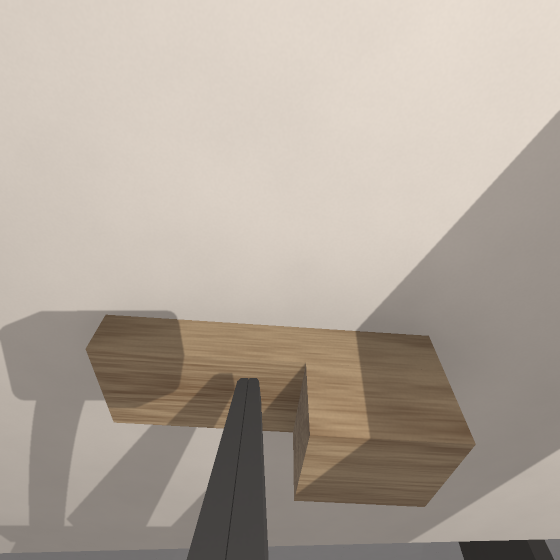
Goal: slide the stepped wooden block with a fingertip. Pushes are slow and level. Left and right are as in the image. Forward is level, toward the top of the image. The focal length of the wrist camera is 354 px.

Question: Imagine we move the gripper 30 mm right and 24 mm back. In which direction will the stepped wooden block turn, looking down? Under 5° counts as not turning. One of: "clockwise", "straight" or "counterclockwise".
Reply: clockwise

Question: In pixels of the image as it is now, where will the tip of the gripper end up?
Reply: [351, 434]

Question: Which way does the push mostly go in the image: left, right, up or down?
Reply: right

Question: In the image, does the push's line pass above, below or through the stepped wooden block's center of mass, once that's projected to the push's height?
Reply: Above it

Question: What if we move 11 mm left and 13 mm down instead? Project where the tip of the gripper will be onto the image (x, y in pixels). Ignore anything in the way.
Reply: [215, 348]
